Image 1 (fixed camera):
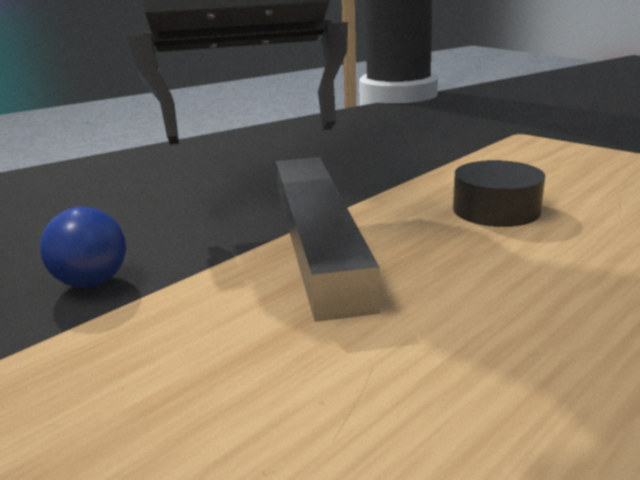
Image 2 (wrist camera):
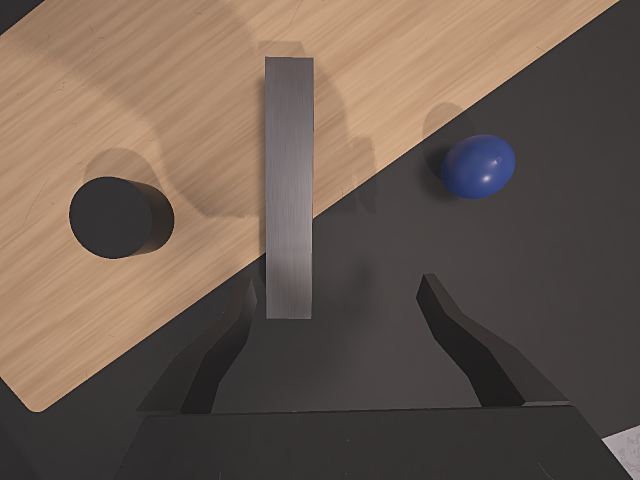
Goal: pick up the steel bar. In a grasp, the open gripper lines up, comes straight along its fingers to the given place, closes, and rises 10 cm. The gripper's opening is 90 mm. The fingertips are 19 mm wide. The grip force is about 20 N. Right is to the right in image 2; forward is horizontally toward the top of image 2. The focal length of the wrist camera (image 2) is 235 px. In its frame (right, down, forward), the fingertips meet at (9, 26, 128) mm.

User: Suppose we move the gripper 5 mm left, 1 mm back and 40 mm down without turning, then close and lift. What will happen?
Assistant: It swings in the fingers, since they grip too far from its center of mass.
